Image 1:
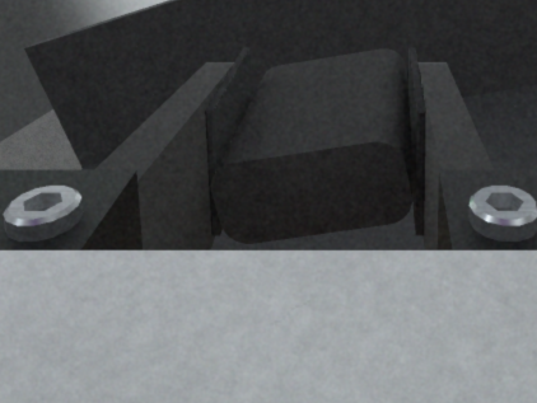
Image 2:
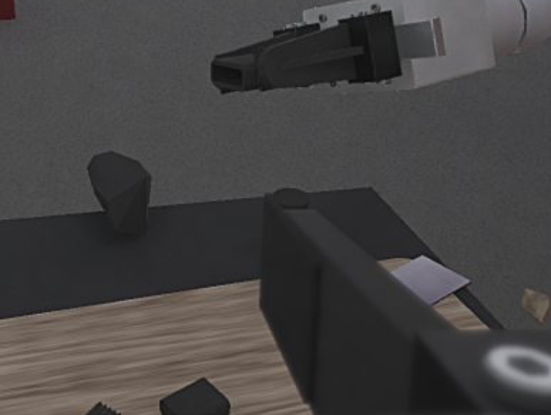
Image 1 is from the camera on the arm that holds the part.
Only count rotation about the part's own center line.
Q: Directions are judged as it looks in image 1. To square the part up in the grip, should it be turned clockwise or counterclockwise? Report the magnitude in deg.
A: Clockwise, 11°
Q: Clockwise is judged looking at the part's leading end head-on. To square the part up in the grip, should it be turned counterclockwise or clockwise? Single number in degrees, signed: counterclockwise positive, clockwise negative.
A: 11
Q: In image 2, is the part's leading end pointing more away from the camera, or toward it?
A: Toward
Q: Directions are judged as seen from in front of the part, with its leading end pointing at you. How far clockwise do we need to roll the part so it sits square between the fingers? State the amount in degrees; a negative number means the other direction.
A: -11
